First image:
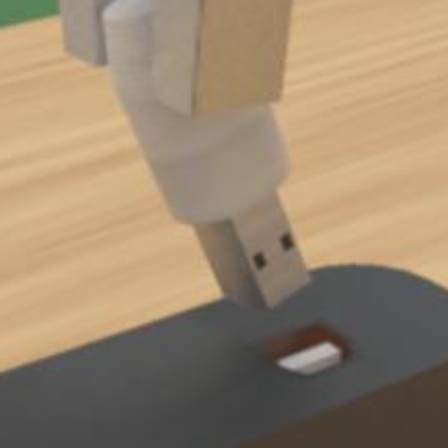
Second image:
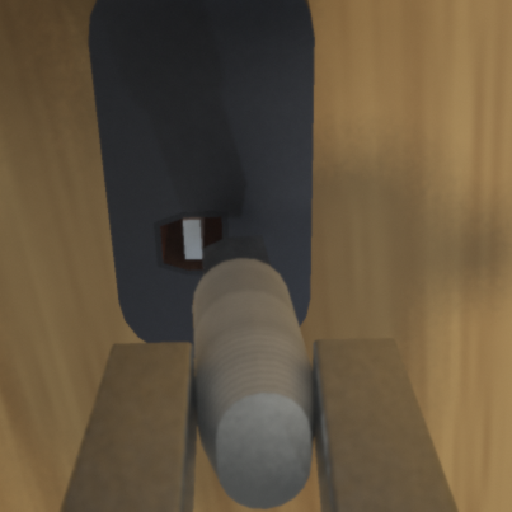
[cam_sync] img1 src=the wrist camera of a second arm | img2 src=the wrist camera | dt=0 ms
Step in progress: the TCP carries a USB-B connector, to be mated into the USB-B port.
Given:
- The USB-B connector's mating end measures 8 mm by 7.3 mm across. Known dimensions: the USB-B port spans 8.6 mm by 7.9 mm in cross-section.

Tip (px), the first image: (271, 286)
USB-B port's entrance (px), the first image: (309, 349)
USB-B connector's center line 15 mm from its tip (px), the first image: (221, 165)
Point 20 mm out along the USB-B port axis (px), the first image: (306, 169)
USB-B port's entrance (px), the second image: (192, 244)
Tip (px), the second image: (233, 268)
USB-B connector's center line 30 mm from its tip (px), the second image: (259, 423)
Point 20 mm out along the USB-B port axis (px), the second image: (182, 373)
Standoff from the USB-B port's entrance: 5.5 mm
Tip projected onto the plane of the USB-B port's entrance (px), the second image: (233, 237)
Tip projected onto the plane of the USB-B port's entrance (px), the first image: (272, 332)
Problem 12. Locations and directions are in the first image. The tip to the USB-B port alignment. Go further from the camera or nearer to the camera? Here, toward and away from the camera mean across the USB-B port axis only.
Nearer
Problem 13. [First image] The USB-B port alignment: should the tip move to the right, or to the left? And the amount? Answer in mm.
Right, 3.7 mm
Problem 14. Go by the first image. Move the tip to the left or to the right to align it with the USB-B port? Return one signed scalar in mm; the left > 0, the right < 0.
-3.7
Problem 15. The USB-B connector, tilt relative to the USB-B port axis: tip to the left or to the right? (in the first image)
Right
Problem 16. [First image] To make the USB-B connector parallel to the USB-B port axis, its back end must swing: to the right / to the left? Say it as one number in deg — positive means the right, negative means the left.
+17
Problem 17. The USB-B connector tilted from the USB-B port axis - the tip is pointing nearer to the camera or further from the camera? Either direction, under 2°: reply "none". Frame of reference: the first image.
Further
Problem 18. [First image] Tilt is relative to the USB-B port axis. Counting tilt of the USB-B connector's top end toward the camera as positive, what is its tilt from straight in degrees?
6°
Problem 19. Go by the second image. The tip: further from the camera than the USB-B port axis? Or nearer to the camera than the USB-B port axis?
Nearer
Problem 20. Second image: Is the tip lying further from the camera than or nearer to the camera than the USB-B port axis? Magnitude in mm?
Nearer, 1.3 mm
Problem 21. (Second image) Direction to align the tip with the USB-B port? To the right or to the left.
Left
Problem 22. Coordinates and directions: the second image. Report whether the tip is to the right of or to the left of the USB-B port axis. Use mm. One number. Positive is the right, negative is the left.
+5.2
